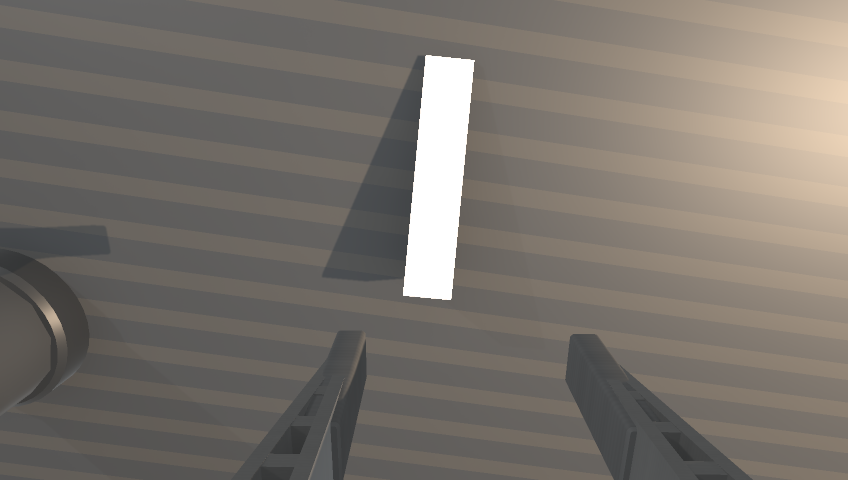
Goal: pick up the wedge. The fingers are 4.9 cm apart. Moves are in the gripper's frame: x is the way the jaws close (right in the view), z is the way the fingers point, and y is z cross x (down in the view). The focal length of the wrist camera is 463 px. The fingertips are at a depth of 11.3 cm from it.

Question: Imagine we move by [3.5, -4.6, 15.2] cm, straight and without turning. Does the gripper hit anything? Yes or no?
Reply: Yes

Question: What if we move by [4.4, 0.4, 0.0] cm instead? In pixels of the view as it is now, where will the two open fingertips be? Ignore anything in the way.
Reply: [545, 370] and [745, 373]

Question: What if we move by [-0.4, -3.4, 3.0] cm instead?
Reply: [361, 194] and [532, 197]

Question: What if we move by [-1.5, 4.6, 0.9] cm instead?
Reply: [322, 476] and [490, 479]

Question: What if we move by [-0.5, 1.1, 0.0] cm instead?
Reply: [347, 394] and [542, 398]

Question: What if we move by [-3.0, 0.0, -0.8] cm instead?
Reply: [232, 371] and [447, 374]

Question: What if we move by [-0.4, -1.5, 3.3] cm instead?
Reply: [365, 254] and [526, 256]
